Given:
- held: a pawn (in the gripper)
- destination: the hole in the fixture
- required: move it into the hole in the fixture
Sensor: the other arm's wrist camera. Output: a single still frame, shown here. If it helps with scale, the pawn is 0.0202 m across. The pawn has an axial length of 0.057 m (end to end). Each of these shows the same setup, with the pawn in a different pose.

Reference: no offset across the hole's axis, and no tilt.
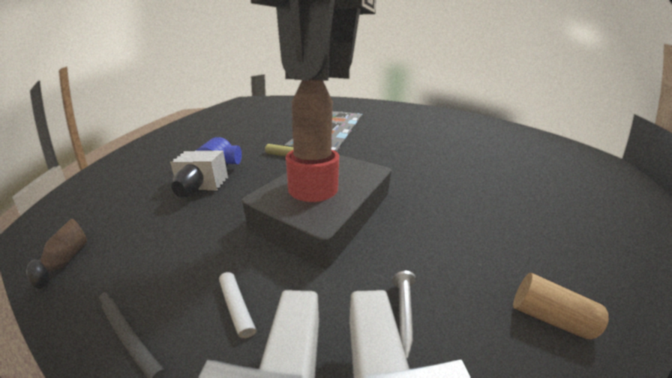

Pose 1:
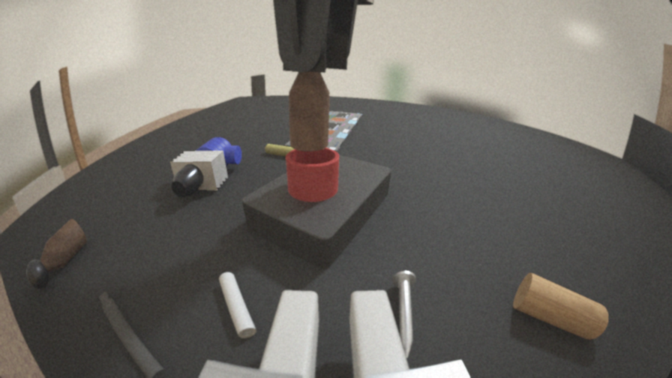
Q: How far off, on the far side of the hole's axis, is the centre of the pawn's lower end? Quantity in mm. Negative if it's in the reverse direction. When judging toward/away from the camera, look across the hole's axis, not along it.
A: 1.2
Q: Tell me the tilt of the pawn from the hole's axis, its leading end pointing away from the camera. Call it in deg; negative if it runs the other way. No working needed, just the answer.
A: 0.0
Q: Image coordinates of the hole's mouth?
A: (312, 154)

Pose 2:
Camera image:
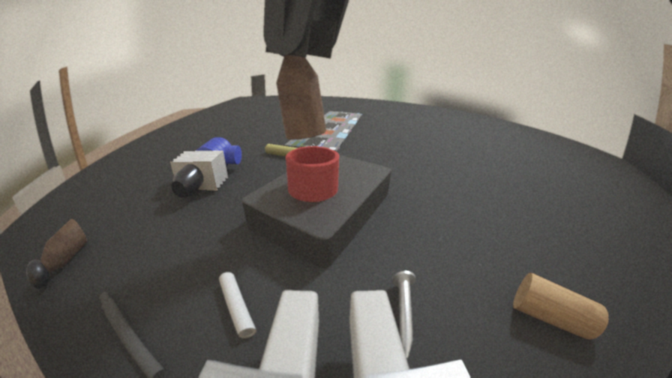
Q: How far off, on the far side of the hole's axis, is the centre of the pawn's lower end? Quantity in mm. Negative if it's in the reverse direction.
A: -4.3
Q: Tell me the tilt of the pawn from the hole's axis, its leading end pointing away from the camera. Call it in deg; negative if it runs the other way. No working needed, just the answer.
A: -5.7
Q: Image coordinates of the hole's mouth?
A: (312, 154)

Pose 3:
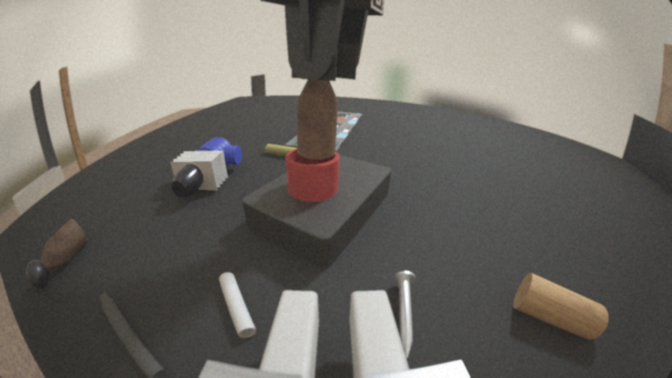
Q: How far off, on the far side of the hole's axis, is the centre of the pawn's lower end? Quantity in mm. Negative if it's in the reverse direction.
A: 0.6
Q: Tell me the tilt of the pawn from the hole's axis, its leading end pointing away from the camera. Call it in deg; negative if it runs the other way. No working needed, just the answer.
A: 0.7
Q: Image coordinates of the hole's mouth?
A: (312, 154)

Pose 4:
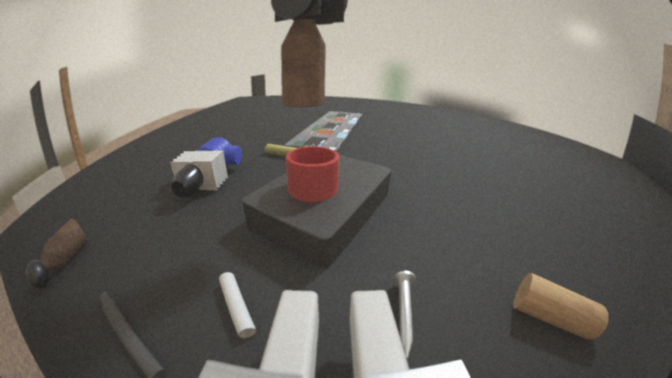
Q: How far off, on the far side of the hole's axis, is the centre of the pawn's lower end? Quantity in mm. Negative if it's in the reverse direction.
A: -4.7
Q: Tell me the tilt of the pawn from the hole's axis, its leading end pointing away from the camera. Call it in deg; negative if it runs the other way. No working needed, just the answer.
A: -0.2
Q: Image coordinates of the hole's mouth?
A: (312, 154)

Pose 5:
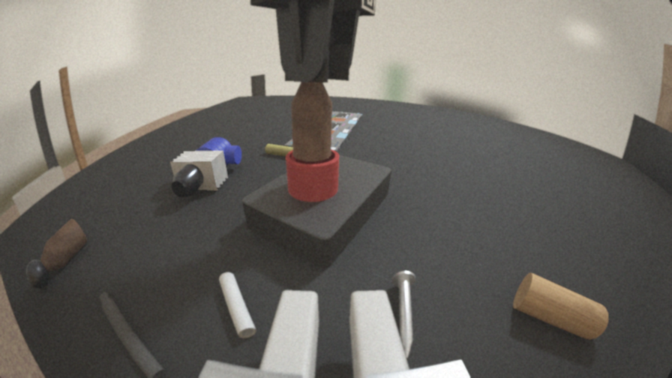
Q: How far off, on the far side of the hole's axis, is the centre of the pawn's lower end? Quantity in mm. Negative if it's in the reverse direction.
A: 0.2
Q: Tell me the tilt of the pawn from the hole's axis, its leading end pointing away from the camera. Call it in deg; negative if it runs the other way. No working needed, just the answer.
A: 0.0
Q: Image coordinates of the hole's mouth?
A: (312, 154)
